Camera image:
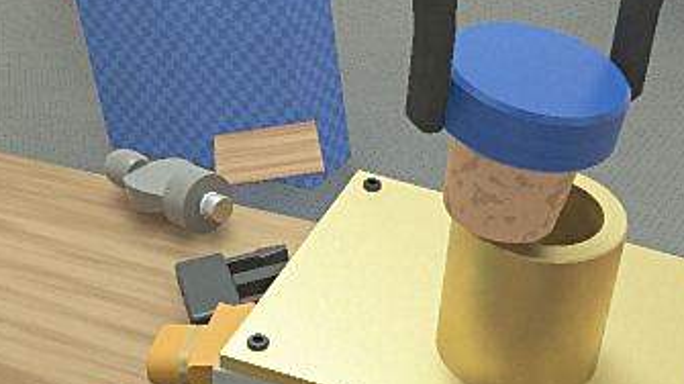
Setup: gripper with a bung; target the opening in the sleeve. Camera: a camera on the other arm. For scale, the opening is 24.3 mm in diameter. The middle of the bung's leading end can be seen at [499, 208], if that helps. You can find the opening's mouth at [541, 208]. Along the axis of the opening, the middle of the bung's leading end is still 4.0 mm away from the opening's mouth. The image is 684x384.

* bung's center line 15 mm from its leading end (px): [518, 139]
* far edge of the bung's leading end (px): [505, 177]
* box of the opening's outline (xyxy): [478, 174, 604, 246]
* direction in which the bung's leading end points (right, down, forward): [-0.22, 0.80, 0.56]
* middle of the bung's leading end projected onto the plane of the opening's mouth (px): [496, 225]
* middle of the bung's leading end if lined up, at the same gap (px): [544, 191]
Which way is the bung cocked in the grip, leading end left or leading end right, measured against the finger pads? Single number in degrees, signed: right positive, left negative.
-4.6
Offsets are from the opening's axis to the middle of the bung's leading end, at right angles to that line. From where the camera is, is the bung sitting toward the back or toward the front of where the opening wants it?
front
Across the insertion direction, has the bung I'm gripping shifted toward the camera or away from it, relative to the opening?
It has shifted toward the camera.
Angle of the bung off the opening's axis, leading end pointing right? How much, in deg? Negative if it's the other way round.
-5.6
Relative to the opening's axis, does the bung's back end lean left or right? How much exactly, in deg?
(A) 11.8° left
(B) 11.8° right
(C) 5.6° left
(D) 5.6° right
D
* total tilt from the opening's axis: 5.6°
